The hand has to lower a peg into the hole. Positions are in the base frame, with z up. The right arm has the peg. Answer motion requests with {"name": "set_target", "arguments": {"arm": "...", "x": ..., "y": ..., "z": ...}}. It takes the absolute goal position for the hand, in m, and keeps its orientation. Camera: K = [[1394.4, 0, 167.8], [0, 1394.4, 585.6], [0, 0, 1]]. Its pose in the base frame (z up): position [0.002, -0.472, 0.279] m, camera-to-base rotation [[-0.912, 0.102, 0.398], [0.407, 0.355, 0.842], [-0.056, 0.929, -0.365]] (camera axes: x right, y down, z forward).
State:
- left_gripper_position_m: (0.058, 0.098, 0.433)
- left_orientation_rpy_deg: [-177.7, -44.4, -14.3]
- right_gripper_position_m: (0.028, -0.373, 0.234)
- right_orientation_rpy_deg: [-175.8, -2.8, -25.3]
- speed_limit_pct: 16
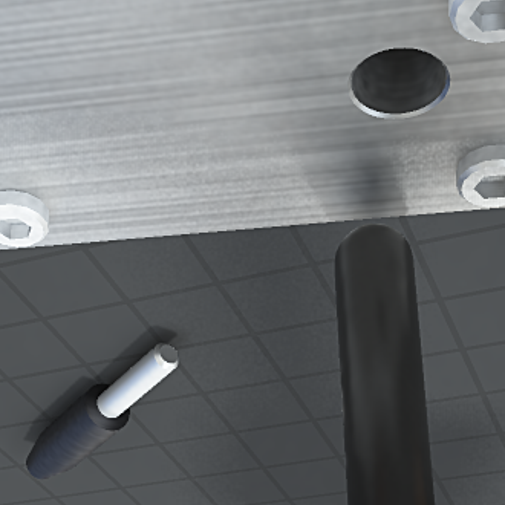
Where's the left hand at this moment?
(0.058, 0.098, 0.433)
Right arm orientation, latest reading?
[-175.8, -2.8, -25.3]
